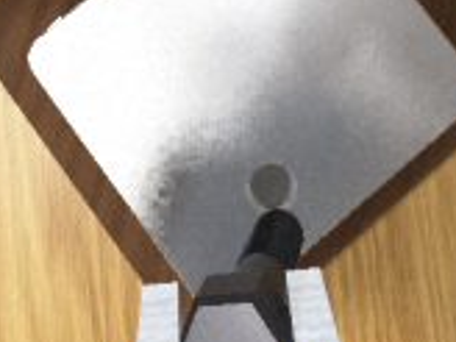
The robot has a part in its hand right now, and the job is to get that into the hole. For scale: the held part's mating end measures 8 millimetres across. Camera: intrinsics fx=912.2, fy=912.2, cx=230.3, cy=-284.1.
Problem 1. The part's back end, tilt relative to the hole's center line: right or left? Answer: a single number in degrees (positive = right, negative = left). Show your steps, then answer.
Tip at [279, 234]
30 mm back along its center line: [246, 319]
If it were straight, that would be at [297, 329]
The difference has a component of 49.0 px left
At about 8.07 px/mm, that's 49.0 / 8.07 = 6.1 mm
Its back end leans asin(6.1 / 30) = 12° that way, so its tip points right
Answer: -12
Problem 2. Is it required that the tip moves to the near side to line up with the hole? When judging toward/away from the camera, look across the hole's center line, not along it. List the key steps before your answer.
Tip at [279, 234], hole at [271, 187]
Gap along the axis ≈ 63.8 mm
Pushed straight in, it lands at [257, 124]
Its miss has a component of 65.3 px to the near side
Scale that way ≈ 4.75 px/mm
Offset = 65.3 / 4.75 = 13.7 mm
Answer: No
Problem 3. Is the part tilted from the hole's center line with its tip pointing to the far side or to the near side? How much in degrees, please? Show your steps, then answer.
Tip at [279, 234]
30 mm back along its center line: [246, 319]
If it were straight, that would be at [297, 329]
The difference has a component of 18.8 px to the near side
At about 8.79 px/mm, that's 18.8 / 8.79 = 2.1 mm
Its back end leans asin(2.1 / 30) = 4° that way, so its tip points to the far side
Answer: Far side, 4°
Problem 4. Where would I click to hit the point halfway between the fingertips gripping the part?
[234, 312]
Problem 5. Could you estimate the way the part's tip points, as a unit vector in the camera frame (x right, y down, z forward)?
[0.19, 0.20, 0.96]
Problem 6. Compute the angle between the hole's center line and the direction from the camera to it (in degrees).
18°
